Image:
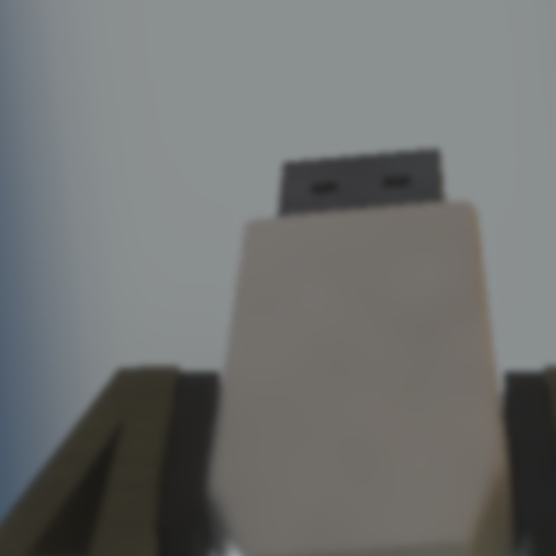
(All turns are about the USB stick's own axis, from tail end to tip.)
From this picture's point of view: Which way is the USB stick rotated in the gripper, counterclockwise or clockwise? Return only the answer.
counterclockwise
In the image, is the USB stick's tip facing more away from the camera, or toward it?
away
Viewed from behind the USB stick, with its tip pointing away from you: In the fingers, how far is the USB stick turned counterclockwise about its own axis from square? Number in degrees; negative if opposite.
6
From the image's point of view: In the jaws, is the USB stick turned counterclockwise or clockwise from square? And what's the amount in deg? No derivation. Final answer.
6° counterclockwise
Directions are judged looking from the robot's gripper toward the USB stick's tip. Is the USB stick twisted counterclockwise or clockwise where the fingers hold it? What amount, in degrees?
6° counterclockwise
